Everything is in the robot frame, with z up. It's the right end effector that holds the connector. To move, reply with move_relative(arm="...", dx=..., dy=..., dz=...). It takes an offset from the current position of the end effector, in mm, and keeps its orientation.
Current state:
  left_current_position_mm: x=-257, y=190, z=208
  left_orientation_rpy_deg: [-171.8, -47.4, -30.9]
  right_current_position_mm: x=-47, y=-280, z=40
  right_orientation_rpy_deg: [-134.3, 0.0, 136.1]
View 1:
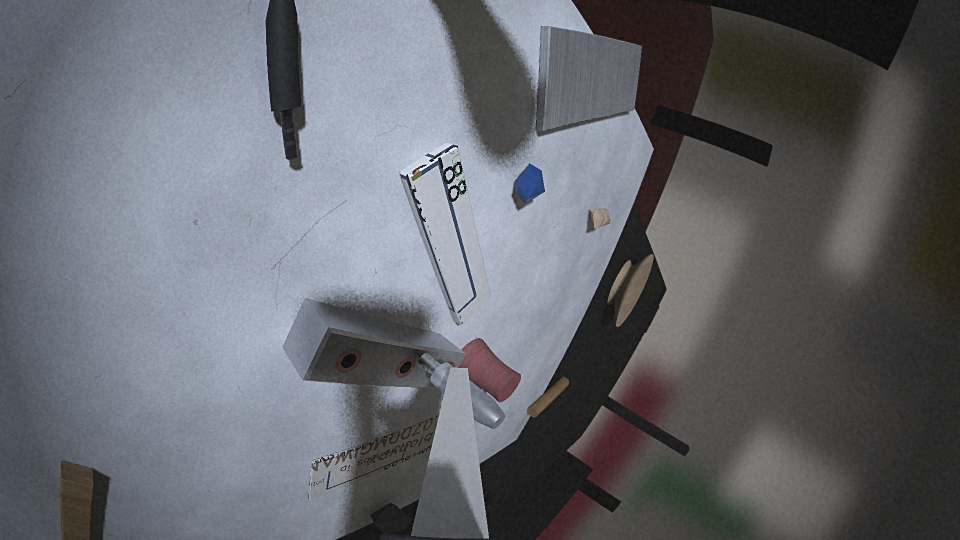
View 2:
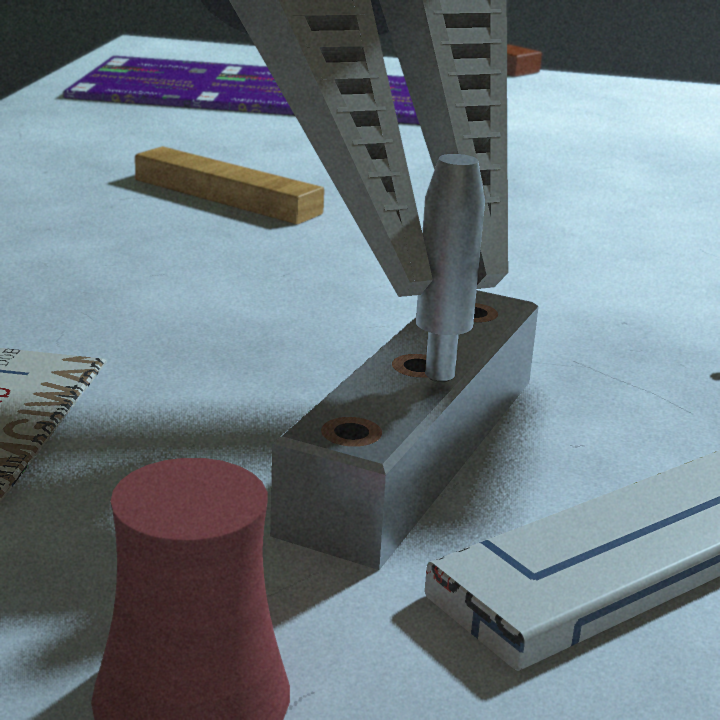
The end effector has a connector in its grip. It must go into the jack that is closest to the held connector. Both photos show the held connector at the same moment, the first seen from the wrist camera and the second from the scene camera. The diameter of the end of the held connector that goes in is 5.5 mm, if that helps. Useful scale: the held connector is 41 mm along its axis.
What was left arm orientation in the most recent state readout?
[-171.8, -47.4, -30.9]
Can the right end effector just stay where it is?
move_relative(arm="right", dx=0, dy=0, dz=0)
